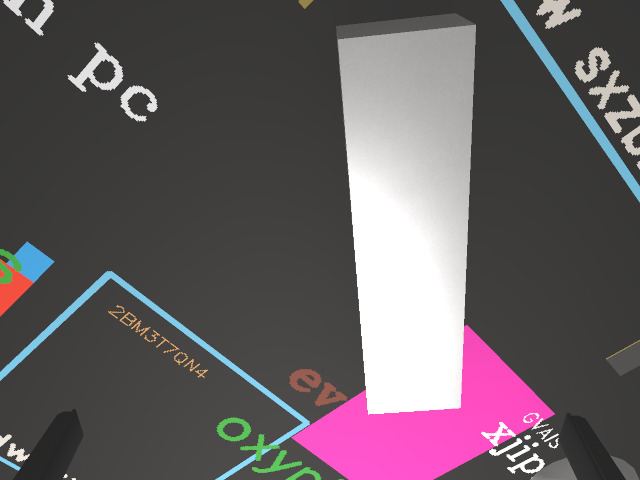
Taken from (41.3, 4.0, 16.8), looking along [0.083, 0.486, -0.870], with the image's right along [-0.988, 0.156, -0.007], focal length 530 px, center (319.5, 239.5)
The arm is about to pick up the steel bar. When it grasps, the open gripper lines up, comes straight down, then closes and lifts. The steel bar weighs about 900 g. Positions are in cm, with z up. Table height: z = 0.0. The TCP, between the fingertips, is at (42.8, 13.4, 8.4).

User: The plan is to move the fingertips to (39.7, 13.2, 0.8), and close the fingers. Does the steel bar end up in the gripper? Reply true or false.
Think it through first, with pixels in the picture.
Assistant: Open fingertips: (252, 234) and (569, 236)
Their height above the table: 0.8 cm
Way in: clear.
The fingers overlap it by 1.6 cm from their tips.
Width at the pads: 3.5 cm
Once gripped, the pads press on it about 5° from head-on.
Weight: about 900 g
Center of mass: (405, 240), 0.1 cm horizontally from the middle of where it's gripped
The pads can hold that.
Answer: true
